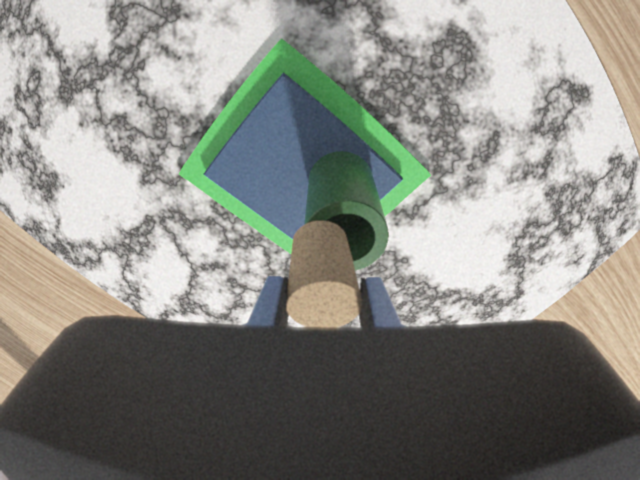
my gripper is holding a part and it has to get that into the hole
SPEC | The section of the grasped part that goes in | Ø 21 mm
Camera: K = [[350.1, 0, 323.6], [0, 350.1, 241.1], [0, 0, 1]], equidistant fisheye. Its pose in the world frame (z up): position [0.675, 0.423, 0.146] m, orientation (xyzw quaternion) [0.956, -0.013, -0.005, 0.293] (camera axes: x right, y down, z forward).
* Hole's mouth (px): (346, 239)
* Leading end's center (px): (319, 242)
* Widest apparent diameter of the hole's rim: 59 px
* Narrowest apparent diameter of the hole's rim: 49 px
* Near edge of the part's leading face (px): (318, 220)
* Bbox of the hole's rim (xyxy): [316, 213, 375, 262]
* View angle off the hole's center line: 34°
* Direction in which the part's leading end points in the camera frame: [-0.06, -0.65, 0.76]
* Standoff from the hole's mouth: 4.4 mm
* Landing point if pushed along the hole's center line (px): (319, 235)
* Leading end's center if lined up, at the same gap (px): (346, 245)

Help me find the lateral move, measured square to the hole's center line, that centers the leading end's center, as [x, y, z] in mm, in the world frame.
[9.7, -1.7, 0.0]

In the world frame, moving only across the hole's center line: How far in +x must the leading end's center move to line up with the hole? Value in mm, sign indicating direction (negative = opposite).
9.7

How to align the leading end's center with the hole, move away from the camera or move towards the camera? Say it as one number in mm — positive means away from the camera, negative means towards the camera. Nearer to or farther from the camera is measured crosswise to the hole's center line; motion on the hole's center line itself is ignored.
1.9

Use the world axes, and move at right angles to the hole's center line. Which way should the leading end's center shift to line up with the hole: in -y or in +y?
-y

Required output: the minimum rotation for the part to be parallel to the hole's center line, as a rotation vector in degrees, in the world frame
[-7, -3, 0]

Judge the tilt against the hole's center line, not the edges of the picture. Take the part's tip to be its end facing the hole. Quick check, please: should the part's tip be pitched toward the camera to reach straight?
No

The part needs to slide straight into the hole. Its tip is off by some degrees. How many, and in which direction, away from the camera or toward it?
7 degrees, toward the camera.

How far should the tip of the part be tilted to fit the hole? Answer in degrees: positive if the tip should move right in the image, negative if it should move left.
+3°

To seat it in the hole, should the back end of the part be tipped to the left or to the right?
left

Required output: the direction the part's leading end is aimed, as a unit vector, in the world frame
[-0.06, 0.11, -0.99]
